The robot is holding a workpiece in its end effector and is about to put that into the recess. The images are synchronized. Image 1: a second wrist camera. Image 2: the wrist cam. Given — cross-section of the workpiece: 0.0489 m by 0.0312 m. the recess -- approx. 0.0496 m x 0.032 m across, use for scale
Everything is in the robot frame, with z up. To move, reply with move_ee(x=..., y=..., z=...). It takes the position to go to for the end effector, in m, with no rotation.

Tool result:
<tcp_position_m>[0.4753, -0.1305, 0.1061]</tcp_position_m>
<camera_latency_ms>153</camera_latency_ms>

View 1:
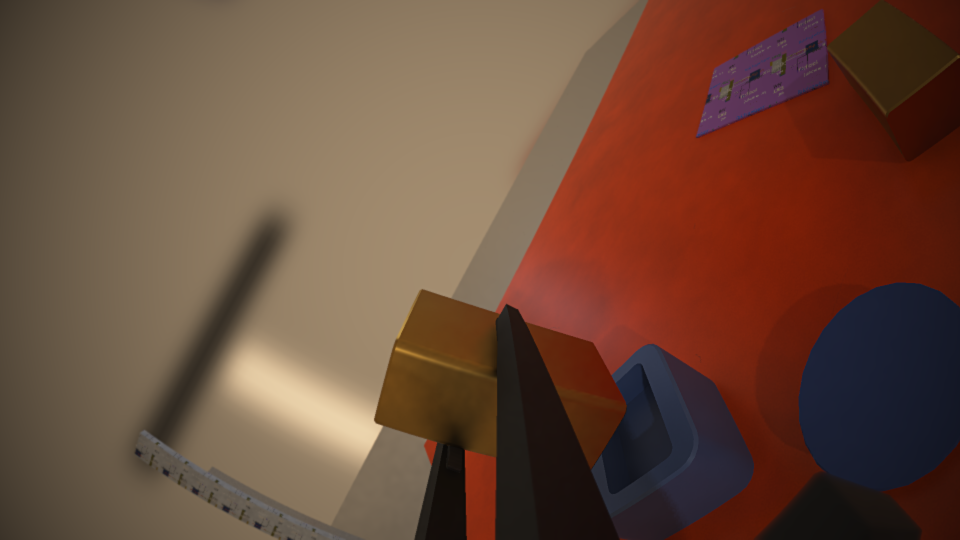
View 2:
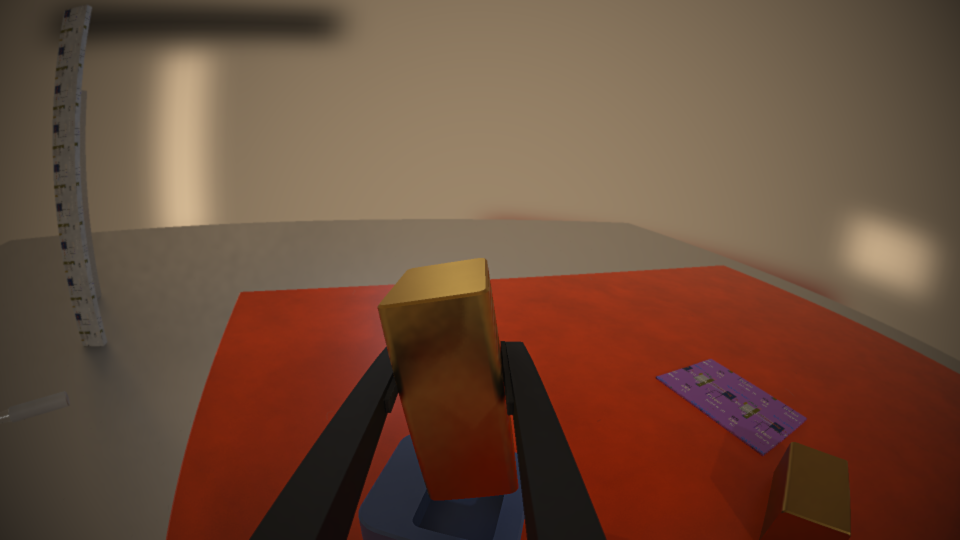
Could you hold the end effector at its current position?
move_ee(x=0.4753, y=-0.1305, z=0.1061)
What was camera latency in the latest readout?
153 ms
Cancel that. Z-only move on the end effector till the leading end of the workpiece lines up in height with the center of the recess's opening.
move_ee(x=0.4753, y=-0.1305, z=0.0842)
